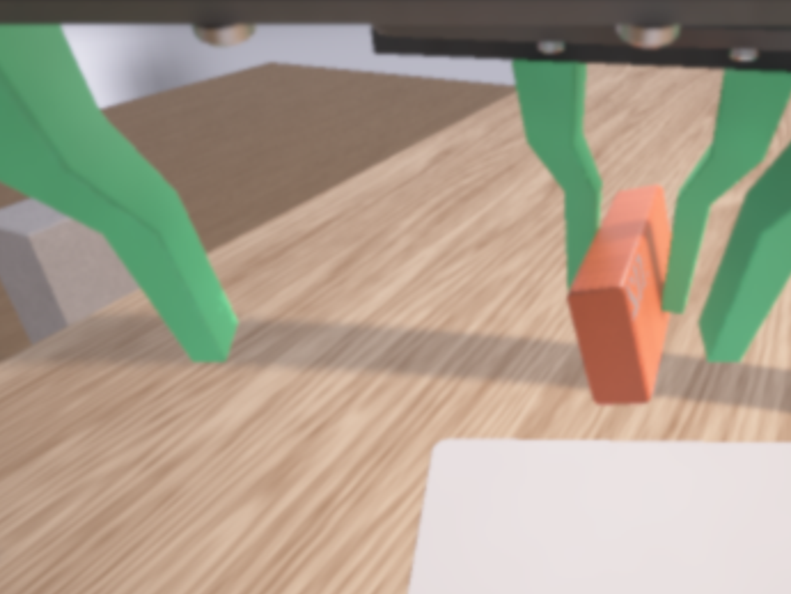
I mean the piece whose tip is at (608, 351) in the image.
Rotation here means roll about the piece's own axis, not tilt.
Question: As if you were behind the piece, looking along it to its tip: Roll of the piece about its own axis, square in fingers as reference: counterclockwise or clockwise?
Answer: clockwise
